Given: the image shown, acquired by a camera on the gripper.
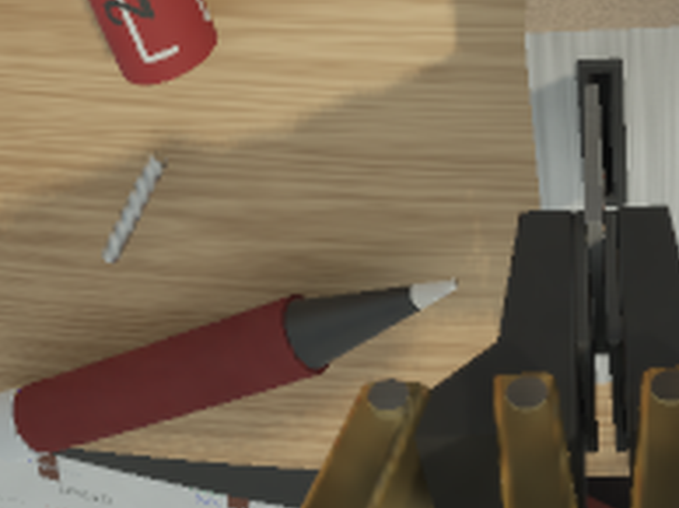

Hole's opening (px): (603, 139)
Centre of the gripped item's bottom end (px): (594, 150)
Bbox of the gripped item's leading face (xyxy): [584, 83, 605, 212]
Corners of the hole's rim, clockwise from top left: (591, 76), (608, 75), (614, 197), (598, 198)
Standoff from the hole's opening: 4 mm
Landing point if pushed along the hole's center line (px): (594, 132)
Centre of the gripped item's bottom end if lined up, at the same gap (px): (604, 157)
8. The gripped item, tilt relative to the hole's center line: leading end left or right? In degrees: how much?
0.2° right
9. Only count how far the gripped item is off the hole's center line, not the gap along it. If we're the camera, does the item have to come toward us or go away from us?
away from us
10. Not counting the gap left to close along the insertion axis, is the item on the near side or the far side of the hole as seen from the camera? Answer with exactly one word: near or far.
near
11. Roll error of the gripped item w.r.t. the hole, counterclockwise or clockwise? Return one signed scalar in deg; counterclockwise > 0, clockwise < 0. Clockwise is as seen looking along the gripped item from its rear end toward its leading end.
0.0
